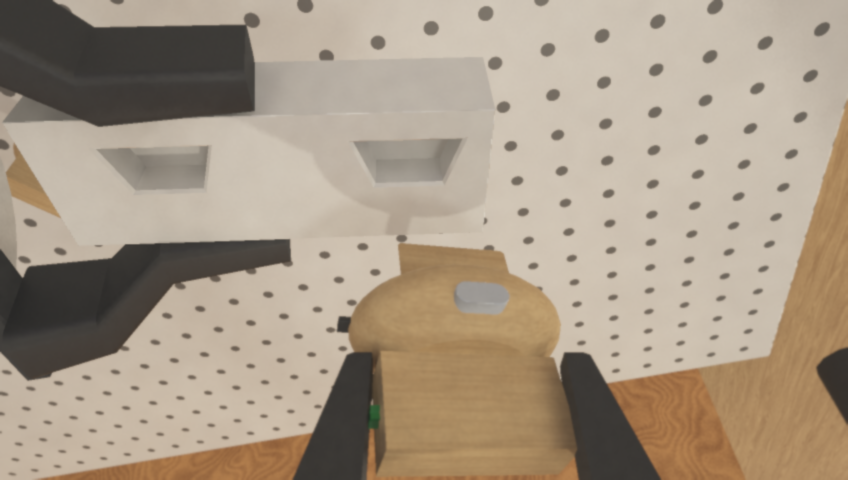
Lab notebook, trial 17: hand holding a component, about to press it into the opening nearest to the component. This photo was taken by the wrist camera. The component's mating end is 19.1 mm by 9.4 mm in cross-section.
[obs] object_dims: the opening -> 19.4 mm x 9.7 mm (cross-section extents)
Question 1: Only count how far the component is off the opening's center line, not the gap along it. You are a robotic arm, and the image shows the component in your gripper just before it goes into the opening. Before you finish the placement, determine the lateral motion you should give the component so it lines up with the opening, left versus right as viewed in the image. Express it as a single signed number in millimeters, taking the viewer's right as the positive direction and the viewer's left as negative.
-5.2 mm

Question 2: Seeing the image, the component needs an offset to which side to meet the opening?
The left

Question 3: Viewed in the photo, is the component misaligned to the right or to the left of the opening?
Right

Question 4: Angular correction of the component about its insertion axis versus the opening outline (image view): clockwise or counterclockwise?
counterclockwise

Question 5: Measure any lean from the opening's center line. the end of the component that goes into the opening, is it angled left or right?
left

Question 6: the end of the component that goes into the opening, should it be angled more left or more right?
right

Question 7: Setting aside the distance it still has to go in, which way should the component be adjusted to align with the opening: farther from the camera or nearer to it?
Nearer

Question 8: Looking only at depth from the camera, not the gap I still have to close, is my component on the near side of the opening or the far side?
It's on the far side.

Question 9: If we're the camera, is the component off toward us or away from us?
away from us
